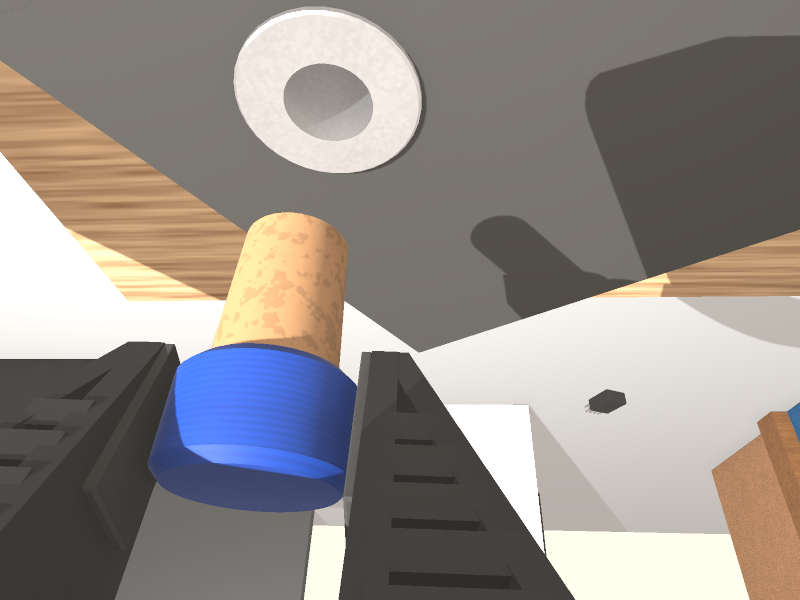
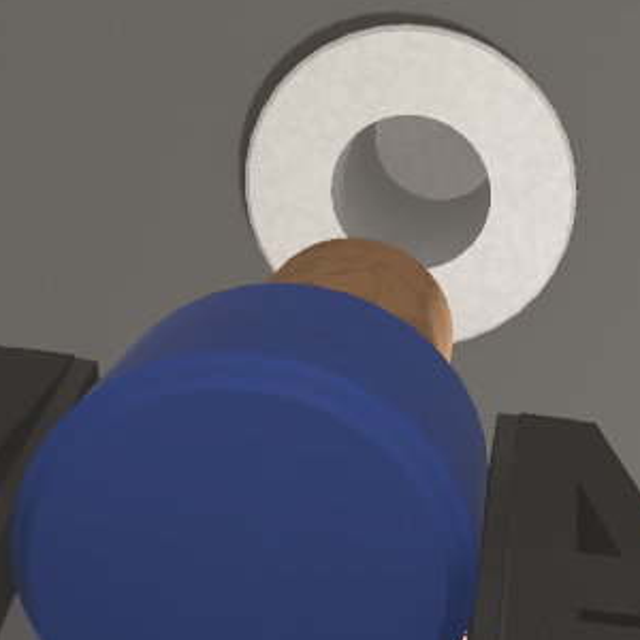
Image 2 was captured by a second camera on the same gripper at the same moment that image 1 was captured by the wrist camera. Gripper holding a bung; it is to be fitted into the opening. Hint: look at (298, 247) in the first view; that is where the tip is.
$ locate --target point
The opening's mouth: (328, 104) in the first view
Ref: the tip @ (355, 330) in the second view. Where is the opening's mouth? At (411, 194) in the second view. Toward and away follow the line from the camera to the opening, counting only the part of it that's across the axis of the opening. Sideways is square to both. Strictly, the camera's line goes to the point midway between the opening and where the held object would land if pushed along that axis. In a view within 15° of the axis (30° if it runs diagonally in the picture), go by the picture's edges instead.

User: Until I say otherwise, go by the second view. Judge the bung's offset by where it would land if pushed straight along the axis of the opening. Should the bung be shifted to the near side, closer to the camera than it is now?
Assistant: Yes

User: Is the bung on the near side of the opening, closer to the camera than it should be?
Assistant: No

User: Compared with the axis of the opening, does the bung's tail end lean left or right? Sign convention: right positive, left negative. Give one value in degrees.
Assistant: 0
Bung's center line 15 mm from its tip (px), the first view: (274, 372)
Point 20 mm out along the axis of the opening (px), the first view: (309, 208)
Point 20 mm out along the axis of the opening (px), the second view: (375, 266)
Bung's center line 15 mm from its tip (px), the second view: (302, 447)
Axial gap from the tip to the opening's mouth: 27.4 mm
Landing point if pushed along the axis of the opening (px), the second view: (409, 213)
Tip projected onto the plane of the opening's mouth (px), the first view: (326, 95)
